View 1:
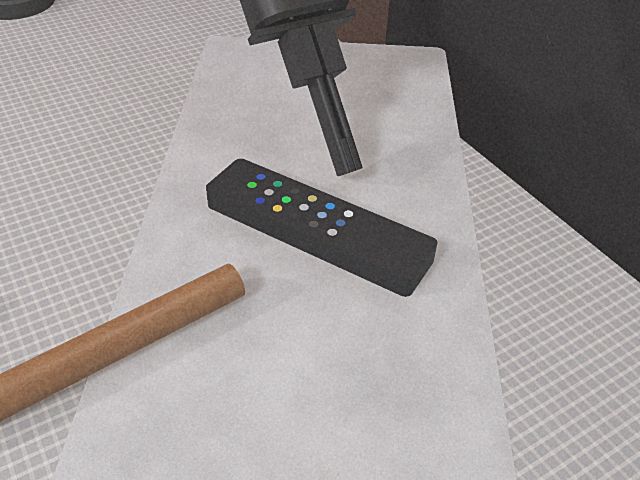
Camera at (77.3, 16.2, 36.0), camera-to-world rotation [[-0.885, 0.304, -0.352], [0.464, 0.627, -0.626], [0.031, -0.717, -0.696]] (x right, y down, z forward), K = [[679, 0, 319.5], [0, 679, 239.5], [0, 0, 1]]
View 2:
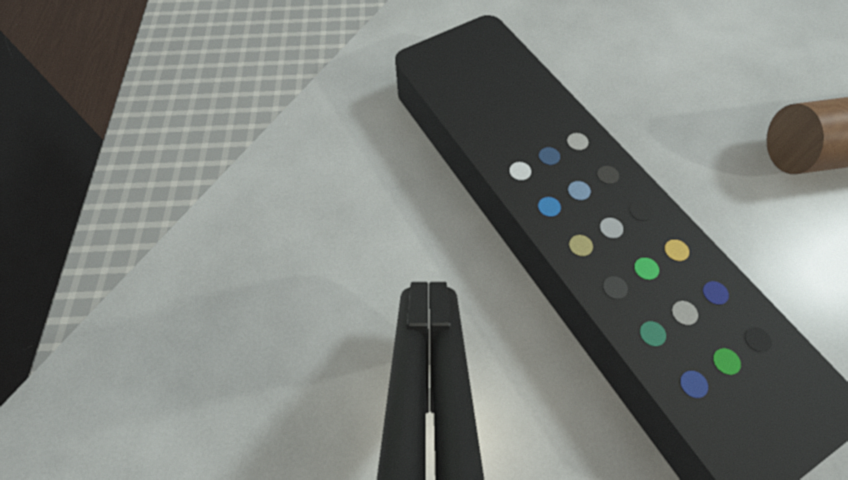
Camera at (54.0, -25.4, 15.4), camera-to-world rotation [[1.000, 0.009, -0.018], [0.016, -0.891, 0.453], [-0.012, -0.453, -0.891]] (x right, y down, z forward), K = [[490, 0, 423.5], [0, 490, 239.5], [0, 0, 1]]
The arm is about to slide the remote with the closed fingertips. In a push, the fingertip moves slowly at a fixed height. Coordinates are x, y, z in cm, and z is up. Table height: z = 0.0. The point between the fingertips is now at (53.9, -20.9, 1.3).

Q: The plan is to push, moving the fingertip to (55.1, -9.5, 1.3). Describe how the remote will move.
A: It slides, and turns clockwise by about 15° (seen from above).

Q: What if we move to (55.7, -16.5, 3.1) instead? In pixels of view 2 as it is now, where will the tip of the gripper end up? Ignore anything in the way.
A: (490, 162)

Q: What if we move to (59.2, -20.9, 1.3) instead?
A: (607, 322)

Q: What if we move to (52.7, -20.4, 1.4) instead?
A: (389, 301)
